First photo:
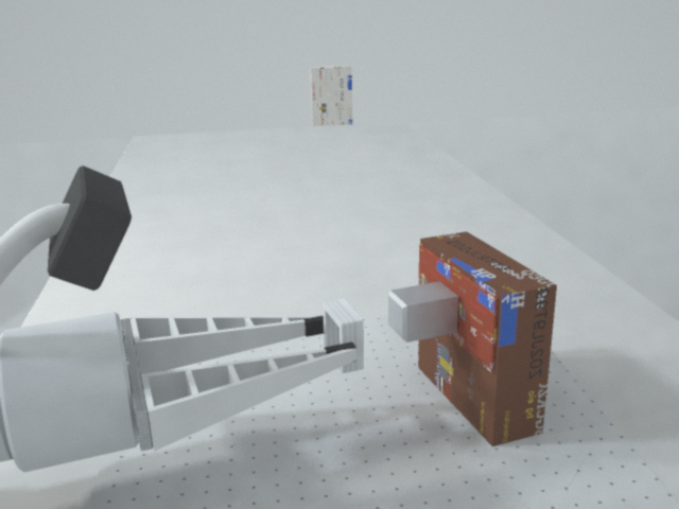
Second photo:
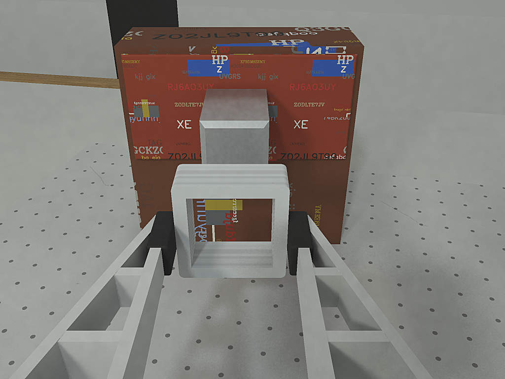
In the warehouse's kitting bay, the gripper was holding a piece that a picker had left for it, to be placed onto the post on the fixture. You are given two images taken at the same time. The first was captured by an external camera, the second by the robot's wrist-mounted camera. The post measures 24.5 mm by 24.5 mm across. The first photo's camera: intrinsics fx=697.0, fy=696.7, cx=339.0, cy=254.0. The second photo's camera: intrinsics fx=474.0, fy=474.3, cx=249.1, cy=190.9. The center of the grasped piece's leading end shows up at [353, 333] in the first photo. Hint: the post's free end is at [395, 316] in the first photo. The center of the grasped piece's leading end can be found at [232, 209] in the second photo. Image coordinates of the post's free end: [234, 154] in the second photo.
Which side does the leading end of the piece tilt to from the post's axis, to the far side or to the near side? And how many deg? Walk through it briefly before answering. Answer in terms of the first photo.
If it were straight, the piece would be seen about 72° from end-on
It's seen about 72° from end-on
Its back end leans 72 - 72 = 0°
Final answer: 0°

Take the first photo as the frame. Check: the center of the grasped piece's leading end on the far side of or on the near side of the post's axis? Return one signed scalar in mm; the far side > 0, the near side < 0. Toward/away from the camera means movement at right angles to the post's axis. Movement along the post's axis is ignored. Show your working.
The first photo: leading end at [353, 333], post at [395, 316]
The second photo: leading end at [232, 209], post at [234, 154]
Let g be the gap along the axis, d the offset away from the first photo's camera, and s the offset downward in the first photo
s ≈ 5.1 mm
In the first photo it looks 26.3 mm out along the axis: 0.93 g + 0.37 d = 26.3
In the second photo it looks 0.4 mm across the axis (right is positive): -0.84 d + 0.54 s = 0.4
Solving: g = 27.2 mm, d = 2.8 mm
Final answer: +2.8

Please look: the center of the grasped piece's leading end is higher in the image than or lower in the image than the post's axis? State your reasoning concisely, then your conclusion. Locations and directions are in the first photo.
Leading end at [353, 333], post at [395, 316]
Gap along the axis ≈ 27.3 mm
Pushed straight on, it lands at [395, 325]
Its miss has a component of 8.5 px toward the bottom of the picture
Scale that way ≈ 1.65 px/mm
Offset = 8.5 / 1.65 = 5.2 mm
Final answer: Lower
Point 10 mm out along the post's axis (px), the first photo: [380, 319]
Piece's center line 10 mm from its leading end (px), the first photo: [338, 336]
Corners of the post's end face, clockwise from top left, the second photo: [204, 128], [263, 128], [262, 179], [207, 179]
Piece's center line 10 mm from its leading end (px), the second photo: [231, 228]
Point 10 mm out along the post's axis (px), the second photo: [233, 167]
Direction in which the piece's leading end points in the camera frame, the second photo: [0.00, -0.51, 0.86]
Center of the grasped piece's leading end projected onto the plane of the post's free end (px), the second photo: [235, 169]

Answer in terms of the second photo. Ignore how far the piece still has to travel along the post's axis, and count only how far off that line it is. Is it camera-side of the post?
No.

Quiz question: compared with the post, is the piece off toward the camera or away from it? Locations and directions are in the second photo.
Away from it
